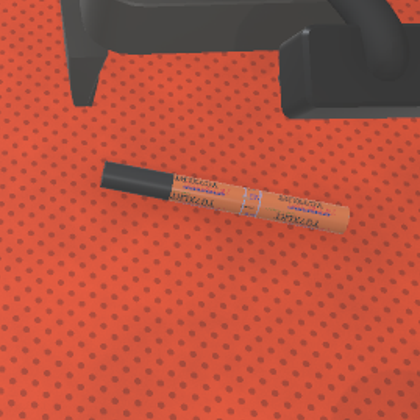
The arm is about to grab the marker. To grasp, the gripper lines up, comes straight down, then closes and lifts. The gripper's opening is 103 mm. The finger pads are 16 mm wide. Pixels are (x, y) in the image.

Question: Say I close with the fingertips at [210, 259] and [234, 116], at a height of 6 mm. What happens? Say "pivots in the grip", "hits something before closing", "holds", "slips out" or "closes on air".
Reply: holds
